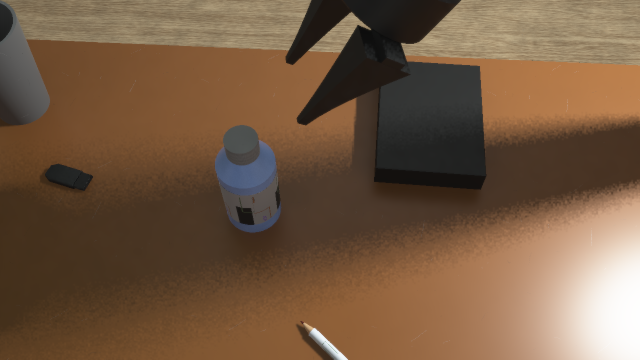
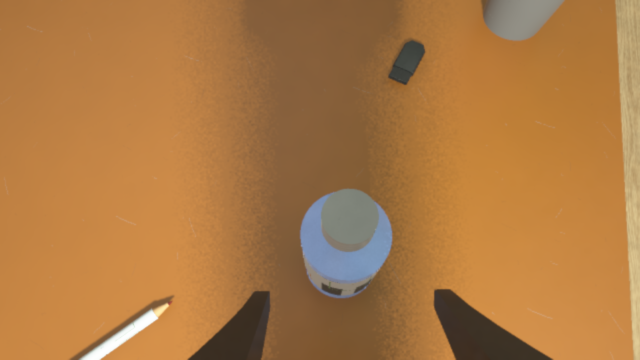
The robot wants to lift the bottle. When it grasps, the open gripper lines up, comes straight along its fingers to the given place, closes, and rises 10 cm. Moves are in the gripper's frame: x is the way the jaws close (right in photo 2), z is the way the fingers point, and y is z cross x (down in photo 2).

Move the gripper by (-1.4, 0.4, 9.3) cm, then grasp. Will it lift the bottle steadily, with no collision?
No

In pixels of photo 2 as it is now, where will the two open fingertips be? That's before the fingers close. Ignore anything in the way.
(263, 220) and (361, 219)

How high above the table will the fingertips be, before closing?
8.8 cm
